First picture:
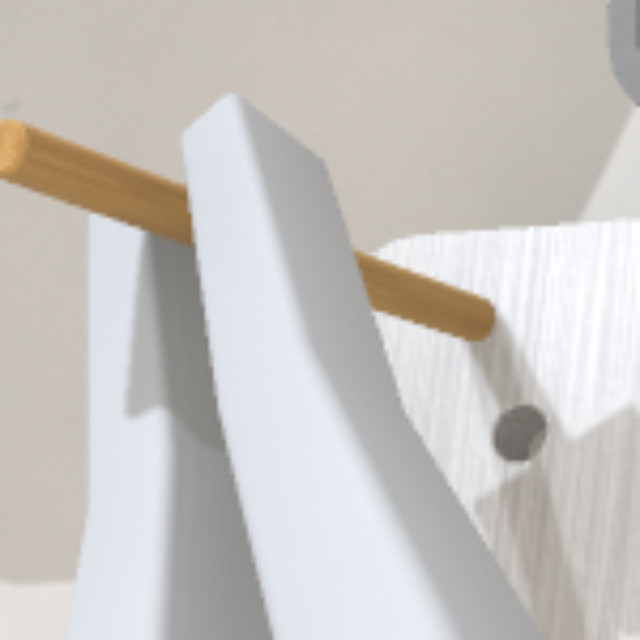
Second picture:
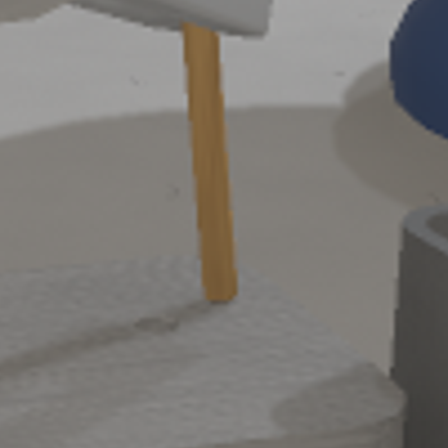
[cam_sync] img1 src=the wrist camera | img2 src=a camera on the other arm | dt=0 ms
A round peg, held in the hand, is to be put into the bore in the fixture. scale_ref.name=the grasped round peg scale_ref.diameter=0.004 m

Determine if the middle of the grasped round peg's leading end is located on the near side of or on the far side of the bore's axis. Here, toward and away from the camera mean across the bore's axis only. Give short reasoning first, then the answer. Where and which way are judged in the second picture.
The second picture: tip at (221, 297), bore at (156, 324)
The first picture: tip at (477, 320), bore at (519, 432)
Let g be the gap along the axis, d the offset away from the second picture's camera, and s the offset to the right in the second picture
s ≈ 7.2 mm
In the second picture it looks 3.4 mm out along the axis: 0.93 g + 0.36 d = 3.4
In the first picture it looks 7.9 mm out along the axis: 0.51 g + 0.86 d + 0.04 s = 7.9
Solving: g = 0.3 mm, d = 8.7 mm
=> Far side

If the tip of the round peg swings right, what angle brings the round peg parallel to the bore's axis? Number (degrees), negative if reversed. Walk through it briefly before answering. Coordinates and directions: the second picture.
Tip at (221, 297)
30 mm back along its center line: (201, 48)
If it were straight, that would be at (233, 47)
The difference has a component of 32.0 px left
At about 8.93 px/mm, that's 32.0 / 8.93 = 3.6 mm
Its rear end leans asin(3.6 / 30) = 7° that way, so its tip points right
=> -7
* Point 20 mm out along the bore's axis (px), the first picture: (402, 368)
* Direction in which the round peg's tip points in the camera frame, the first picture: [0.64, 0.36, 0.68]
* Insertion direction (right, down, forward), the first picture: [0.58, 0.47, 0.66]
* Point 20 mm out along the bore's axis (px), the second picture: (163, 155)
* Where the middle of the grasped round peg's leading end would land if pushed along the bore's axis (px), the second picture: (220, 300)
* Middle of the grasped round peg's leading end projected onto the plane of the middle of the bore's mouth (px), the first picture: (479, 321)
